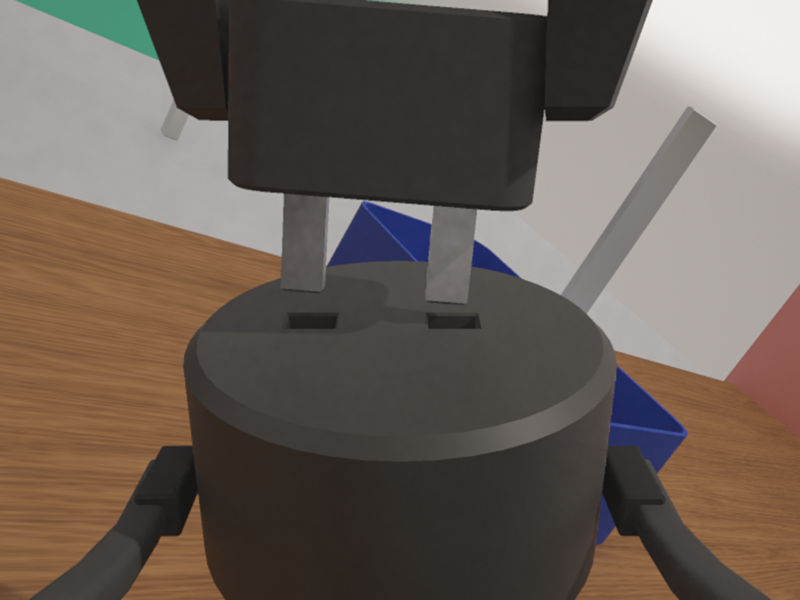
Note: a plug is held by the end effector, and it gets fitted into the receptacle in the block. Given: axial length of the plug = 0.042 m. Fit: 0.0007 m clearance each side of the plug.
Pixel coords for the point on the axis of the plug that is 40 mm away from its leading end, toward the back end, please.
(393, 20)

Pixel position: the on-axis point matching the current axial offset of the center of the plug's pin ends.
(381, 295)

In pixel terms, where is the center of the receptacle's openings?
(381, 320)

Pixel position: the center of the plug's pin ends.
(374, 295)

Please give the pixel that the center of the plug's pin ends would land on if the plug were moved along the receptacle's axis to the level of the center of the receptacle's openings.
(374, 320)

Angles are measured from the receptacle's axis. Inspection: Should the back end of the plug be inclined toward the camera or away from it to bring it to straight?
The back end should be inclined 4° toward the camera.

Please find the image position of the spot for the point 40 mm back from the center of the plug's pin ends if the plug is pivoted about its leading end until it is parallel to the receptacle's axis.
(370, 19)

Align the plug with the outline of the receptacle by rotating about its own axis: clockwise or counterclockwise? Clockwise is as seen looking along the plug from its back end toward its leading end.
Counterclockwise

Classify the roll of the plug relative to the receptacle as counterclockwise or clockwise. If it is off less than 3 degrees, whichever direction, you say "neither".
neither

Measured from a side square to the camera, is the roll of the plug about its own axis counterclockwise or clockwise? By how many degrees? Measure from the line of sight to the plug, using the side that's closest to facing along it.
Clockwise, 2 degrees

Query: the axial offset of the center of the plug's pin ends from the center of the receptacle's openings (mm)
4.3 mm

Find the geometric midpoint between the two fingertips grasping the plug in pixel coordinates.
(389, 120)

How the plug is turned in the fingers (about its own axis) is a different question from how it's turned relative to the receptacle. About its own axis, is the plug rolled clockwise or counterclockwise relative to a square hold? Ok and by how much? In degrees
Counterclockwise, 16 degrees

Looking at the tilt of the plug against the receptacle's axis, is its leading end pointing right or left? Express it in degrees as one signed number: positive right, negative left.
-5
